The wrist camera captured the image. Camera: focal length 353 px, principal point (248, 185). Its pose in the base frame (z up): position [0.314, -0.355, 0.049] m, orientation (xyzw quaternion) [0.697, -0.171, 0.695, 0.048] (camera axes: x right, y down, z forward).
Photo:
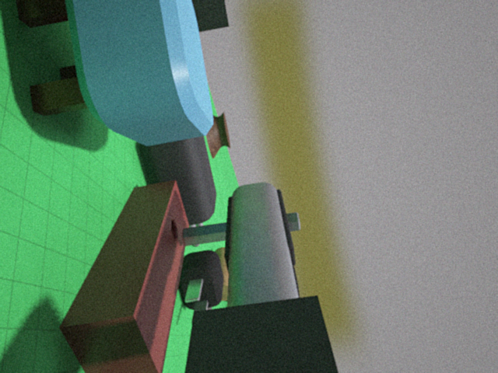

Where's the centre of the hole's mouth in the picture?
(174, 229)
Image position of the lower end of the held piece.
(184, 237)
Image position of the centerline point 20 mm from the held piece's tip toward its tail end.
(238, 229)
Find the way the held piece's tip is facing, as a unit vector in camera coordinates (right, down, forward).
[-0.99, 0.15, 0.05]
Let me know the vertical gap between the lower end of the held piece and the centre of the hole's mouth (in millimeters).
1.9
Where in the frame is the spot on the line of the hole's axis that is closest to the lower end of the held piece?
(179, 228)
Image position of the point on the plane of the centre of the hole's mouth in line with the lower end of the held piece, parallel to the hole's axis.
(179, 237)
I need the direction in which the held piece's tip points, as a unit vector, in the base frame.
[0.03, 0.02, -1.00]
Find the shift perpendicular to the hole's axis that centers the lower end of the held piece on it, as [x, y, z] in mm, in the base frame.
[-3.6, 5.1, 0.0]
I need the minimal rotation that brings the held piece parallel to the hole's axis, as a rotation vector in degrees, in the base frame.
[-1, 2, 0]
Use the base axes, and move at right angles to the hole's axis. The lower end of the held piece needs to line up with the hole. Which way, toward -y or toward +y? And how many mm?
5.1 mm +y
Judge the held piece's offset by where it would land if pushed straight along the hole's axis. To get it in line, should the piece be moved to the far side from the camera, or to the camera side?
To the camera side, 5.3 mm.
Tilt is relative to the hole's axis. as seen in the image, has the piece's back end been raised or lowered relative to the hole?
it's been lowered.
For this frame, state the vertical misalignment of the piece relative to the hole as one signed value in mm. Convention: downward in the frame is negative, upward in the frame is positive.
-3.2 mm
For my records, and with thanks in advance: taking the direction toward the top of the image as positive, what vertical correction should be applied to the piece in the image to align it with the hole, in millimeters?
+3.2 mm
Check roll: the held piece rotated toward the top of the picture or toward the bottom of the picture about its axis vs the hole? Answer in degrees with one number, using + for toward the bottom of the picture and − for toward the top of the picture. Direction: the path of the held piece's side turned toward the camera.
0
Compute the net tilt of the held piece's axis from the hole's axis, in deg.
2
